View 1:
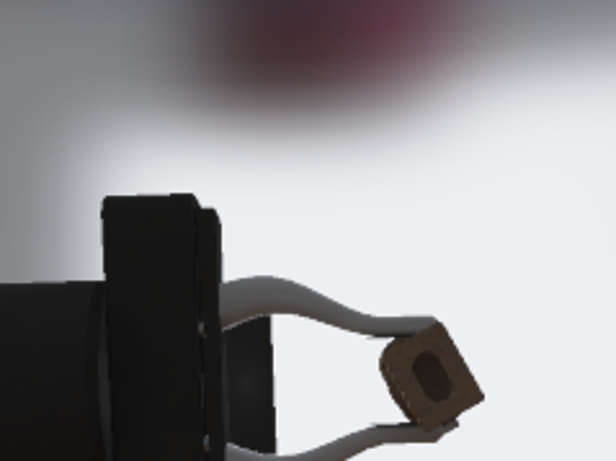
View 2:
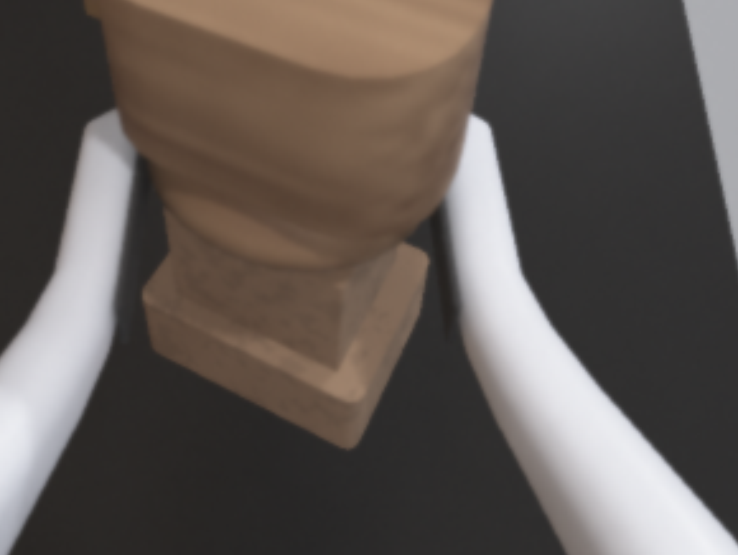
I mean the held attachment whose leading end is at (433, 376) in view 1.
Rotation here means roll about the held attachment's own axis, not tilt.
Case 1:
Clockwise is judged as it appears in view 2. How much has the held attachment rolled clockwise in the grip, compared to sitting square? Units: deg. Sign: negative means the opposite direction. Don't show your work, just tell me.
28
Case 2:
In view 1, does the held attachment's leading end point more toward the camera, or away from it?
Toward
